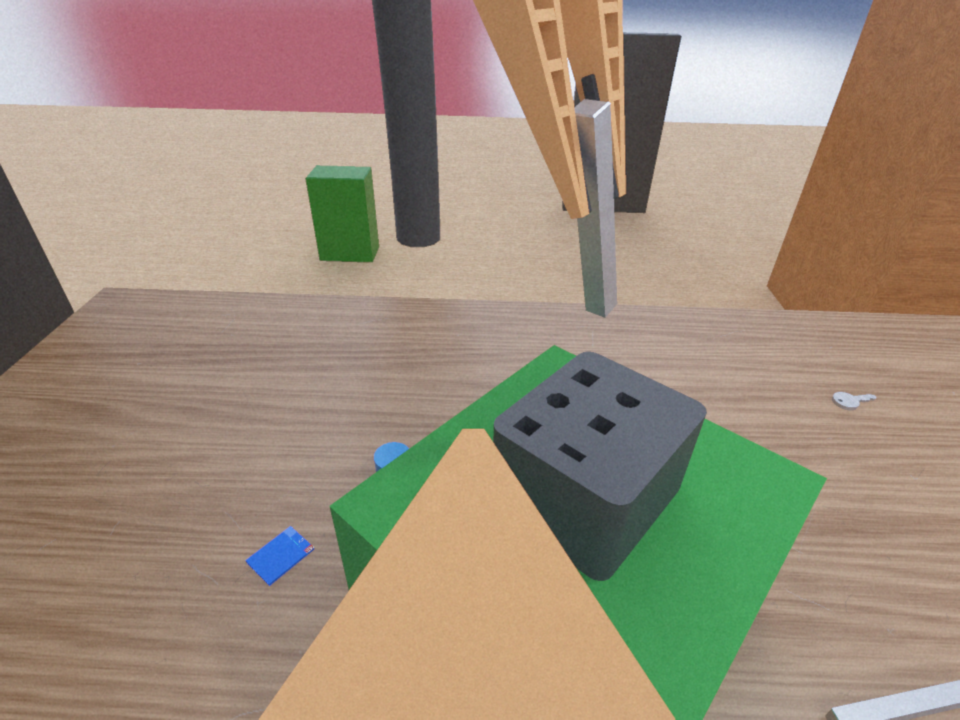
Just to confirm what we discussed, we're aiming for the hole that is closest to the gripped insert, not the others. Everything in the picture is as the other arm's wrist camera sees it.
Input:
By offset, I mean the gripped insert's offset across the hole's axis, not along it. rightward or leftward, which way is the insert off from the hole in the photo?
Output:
rightward

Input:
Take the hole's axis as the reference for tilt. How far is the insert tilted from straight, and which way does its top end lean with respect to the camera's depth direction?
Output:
14 degrees, top end toward the camera

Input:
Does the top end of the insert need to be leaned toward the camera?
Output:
No

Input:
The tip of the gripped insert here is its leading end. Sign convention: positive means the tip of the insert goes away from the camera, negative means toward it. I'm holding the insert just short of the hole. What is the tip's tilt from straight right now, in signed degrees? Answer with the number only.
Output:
14

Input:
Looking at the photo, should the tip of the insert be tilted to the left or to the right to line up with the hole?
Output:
To the left.
